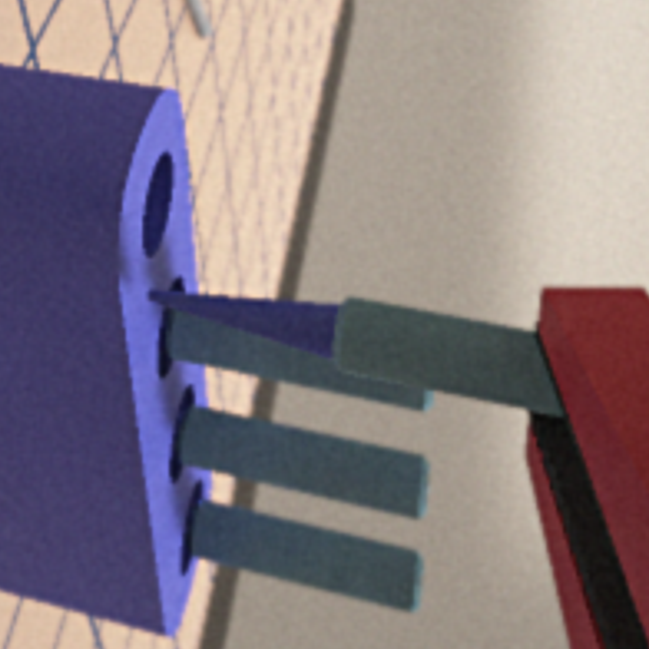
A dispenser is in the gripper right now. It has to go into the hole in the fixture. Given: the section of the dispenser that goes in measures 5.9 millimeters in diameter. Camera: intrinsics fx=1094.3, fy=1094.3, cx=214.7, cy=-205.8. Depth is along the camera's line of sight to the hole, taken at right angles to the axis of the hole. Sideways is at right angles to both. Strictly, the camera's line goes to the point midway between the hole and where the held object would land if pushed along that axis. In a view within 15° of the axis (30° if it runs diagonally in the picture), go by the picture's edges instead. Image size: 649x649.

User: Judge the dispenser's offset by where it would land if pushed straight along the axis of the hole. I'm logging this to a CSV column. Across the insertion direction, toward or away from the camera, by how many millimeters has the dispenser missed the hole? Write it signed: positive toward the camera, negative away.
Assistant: 5.9
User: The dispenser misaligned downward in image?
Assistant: Yes
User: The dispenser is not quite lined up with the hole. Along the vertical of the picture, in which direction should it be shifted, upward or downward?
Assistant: Upward
